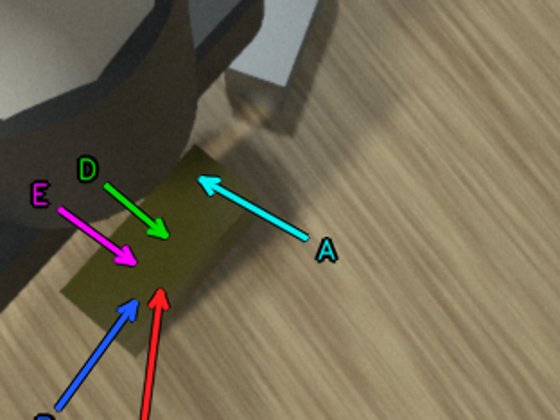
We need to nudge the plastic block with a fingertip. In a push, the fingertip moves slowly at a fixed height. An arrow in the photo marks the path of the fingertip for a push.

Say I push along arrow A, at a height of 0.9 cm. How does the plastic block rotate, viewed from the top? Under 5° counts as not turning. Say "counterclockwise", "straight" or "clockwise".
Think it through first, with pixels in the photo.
The push goes from (305, 237) to (202, 179).
In the photo, it goes mostly left.
The center of mass is at (164, 254). Projected to the push's height, it's at (166, 258).
The push's line passes above the center of mass.
Pushing left, above the center of mass, turns it counterclockwise.
Answer: counterclockwise
